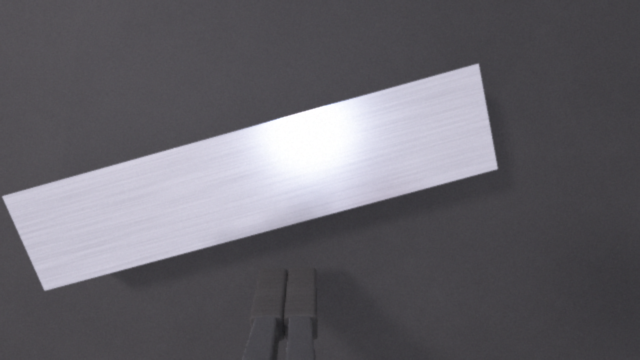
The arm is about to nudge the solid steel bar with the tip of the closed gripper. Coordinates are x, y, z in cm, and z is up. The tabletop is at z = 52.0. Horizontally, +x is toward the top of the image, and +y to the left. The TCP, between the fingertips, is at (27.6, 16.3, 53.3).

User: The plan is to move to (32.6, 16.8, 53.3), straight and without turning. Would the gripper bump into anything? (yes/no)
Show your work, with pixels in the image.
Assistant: Path of the gripper's tip: (288, 279) to (271, 135)
Height above the table: 1.3 cm to 1.3 cm
After 1.6 cm, a finger hits the solid steel bar at (256, 225).
Answer: yes

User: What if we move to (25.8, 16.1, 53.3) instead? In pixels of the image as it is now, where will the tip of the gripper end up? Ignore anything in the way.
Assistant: (294, 326)
